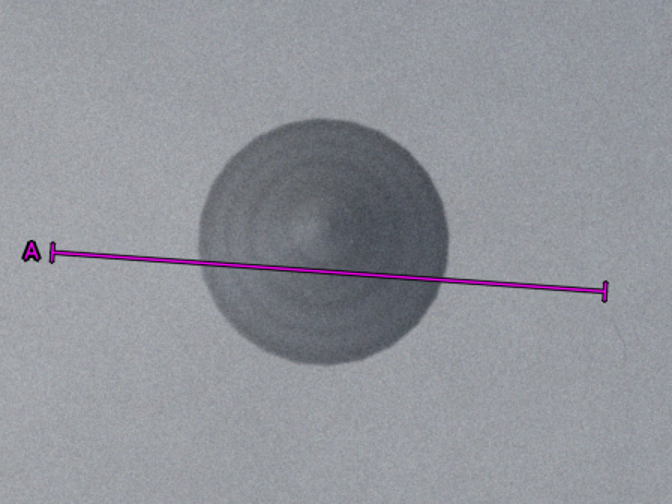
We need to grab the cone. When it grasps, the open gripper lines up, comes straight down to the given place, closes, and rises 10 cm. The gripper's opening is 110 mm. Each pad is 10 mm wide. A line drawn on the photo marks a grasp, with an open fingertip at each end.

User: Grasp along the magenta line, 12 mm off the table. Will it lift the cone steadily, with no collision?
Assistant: No.
